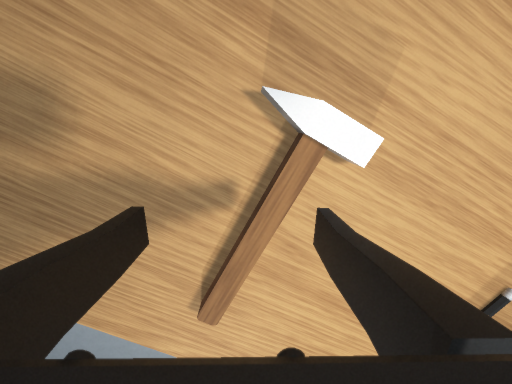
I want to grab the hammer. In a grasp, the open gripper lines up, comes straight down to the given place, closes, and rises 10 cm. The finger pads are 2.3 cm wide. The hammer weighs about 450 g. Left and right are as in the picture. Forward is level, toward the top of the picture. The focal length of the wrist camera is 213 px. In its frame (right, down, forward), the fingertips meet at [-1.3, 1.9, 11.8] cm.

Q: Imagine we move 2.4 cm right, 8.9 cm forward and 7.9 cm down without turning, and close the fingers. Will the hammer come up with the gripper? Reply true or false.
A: false

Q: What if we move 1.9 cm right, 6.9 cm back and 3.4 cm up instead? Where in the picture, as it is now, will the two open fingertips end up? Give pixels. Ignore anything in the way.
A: [175, 381] and [360, 378]
